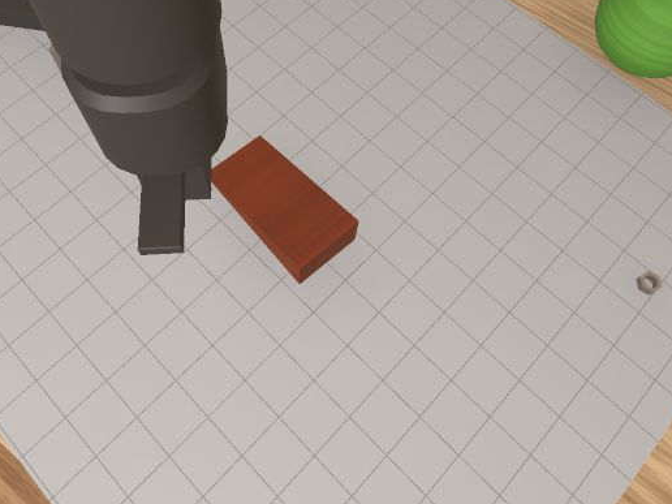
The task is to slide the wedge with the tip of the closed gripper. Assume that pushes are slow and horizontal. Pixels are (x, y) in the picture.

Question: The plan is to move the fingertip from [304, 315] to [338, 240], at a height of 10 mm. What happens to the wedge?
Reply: It slides, and turns counterclockwise by about 25° (seen from above).
